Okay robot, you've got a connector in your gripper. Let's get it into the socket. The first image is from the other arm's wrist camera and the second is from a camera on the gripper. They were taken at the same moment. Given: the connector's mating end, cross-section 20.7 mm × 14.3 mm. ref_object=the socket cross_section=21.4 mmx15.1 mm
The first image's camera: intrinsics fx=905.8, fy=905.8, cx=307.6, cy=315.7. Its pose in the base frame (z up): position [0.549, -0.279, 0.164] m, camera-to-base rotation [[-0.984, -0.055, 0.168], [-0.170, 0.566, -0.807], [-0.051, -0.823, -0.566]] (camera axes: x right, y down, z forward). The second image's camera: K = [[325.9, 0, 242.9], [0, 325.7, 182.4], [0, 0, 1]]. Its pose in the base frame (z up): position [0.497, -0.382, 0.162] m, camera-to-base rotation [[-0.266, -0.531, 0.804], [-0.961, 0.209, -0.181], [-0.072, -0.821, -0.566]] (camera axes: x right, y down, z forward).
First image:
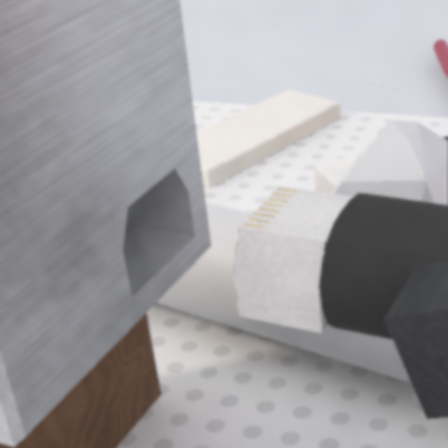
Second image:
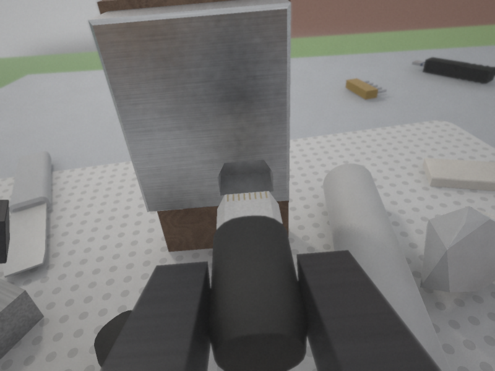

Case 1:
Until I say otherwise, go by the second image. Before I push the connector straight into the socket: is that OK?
Yes. It's lined up and straight, so push it straight in.
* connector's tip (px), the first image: (262, 245)
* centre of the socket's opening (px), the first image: (158, 227)
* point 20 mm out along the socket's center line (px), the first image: (265, 245)
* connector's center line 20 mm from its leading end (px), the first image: (379, 265)
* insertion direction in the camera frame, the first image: [-0.92, -0.18, 0.35]
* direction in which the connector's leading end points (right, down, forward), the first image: [-0.92, -0.18, 0.35]
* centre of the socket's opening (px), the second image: (245, 177)
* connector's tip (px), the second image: (248, 209)
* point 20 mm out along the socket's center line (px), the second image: (248, 210)
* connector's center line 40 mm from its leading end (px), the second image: (256, 314)
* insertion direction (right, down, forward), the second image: [-0.04, -0.56, 0.82]
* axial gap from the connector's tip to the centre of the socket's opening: 0.019 m
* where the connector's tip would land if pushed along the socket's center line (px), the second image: (245, 177)
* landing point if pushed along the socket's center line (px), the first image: (158, 227)
